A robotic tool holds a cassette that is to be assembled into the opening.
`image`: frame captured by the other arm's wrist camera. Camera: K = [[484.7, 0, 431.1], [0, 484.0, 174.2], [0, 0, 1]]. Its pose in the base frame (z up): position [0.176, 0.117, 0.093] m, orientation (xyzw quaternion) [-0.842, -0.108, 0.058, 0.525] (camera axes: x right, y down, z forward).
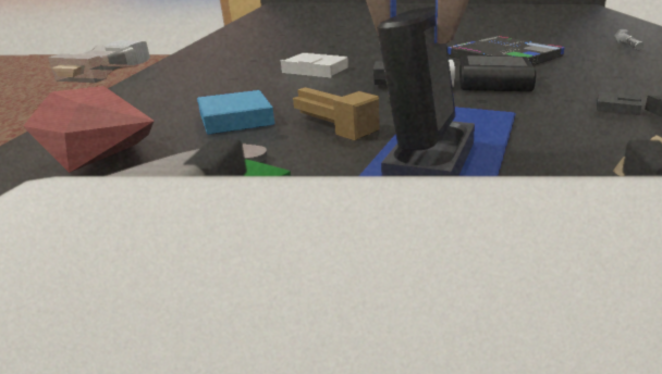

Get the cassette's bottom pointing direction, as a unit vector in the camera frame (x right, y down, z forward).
[0.13, 0.90, 0.40]
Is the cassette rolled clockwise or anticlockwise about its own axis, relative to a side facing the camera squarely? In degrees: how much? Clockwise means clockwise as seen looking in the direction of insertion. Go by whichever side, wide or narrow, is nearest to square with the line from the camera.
Clockwise, 19°
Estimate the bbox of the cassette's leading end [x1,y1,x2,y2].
[402, 117, 452, 150]
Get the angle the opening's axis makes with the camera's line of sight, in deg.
68°
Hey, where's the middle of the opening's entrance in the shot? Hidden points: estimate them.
(432, 141)
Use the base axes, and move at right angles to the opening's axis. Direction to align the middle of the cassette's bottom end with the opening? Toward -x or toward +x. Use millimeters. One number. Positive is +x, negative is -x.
1.4
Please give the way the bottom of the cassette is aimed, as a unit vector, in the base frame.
[0.15, 0.00, -0.99]
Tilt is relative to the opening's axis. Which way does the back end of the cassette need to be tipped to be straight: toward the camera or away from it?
The back end needs to be tipped toward the camera.
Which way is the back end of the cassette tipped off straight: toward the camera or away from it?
The back end is tipped away from the camera.
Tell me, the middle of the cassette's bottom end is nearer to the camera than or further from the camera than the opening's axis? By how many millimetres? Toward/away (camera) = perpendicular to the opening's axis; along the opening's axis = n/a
Nearer, 0.8 mm
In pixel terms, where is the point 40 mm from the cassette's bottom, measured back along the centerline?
(414, 36)
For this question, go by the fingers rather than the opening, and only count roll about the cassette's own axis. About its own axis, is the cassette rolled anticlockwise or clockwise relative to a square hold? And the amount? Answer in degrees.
Anticlockwise, 2°
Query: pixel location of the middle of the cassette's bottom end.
(428, 132)
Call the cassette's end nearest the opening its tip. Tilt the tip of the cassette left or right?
Left
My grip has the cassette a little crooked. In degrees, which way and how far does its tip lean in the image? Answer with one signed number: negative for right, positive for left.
-9°
